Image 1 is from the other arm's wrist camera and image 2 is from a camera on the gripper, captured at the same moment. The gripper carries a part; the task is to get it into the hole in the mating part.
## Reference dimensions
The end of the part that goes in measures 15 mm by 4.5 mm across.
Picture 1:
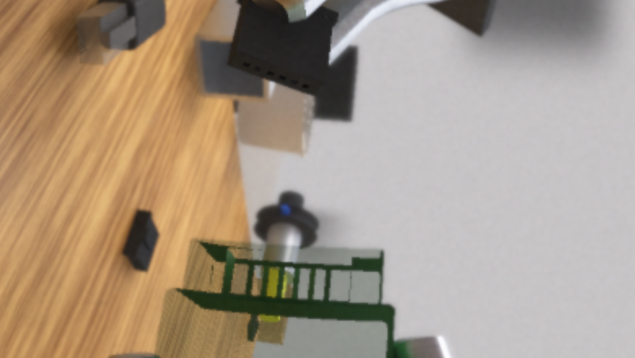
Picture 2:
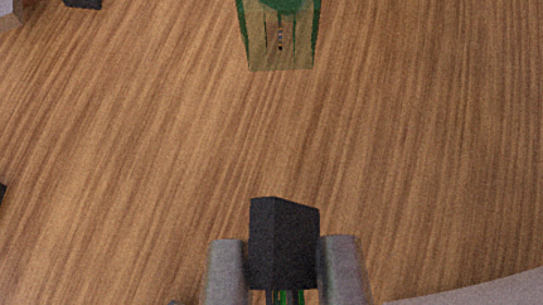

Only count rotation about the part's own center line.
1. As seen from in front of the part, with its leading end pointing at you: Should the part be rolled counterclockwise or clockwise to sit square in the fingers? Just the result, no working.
counterclockwise
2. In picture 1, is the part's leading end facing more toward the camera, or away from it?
toward
